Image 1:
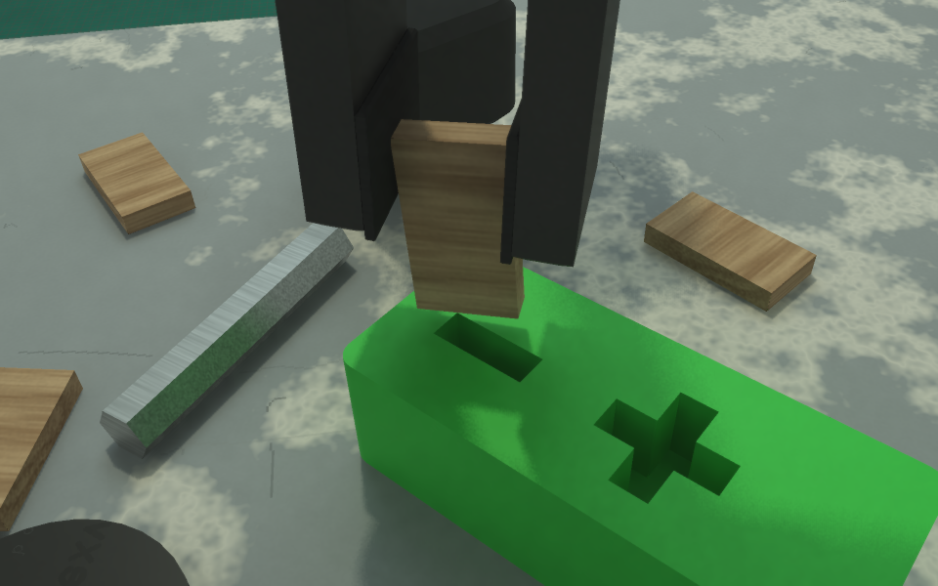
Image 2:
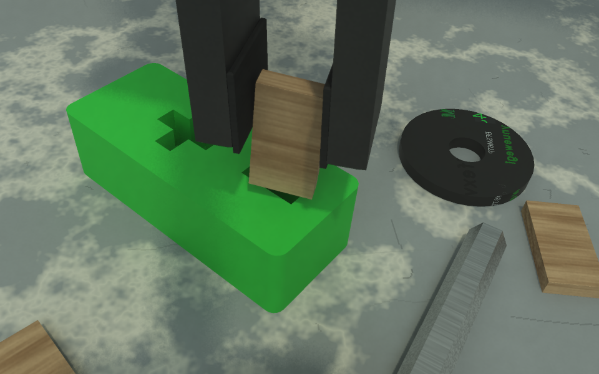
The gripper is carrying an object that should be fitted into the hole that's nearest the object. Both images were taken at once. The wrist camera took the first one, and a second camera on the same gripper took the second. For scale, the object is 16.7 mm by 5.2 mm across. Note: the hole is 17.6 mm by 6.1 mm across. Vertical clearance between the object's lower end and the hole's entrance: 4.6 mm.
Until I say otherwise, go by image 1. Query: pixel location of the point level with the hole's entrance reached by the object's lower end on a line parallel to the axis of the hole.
(471, 323)

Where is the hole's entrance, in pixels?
(487, 346)

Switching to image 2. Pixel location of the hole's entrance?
(273, 182)

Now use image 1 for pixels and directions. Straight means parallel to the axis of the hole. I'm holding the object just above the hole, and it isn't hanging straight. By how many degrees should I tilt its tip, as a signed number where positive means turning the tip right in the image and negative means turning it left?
-3°

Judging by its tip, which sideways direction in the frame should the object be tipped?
Left

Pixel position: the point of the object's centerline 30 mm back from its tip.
(453, 143)

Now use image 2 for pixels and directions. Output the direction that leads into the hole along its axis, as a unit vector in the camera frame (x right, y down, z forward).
[-0.06, 0.70, 0.71]

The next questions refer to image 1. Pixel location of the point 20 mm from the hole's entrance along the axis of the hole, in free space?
(485, 250)

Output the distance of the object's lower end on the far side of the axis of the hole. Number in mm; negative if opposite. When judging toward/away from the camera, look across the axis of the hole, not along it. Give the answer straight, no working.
5.3

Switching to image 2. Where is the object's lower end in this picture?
(282, 184)

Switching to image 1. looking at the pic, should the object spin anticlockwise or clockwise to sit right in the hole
clockwise

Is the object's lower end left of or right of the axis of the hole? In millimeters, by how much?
Left, 2.4 mm

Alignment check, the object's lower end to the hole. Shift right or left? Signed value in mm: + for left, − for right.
-2.4

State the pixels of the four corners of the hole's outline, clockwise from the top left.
(433, 333), (457, 312), (543, 359), (519, 382)

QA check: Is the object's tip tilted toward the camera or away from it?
The tip is tilted 2° toward the camera.

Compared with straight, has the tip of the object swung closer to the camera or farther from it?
closer

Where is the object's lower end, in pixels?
(470, 303)

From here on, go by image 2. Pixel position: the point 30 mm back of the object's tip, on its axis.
(295, 91)

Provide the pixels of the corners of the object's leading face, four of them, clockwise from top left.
(254, 169), (316, 185), (311, 199), (248, 183)

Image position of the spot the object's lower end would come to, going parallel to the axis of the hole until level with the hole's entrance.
(282, 196)

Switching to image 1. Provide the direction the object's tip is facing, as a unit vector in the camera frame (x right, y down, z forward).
[0.08, 0.75, 0.65]

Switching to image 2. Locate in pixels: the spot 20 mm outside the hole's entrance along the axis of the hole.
(275, 124)

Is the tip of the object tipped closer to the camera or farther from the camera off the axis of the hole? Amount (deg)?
Farther, 2°

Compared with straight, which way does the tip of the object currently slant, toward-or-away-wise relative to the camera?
Away from the camera
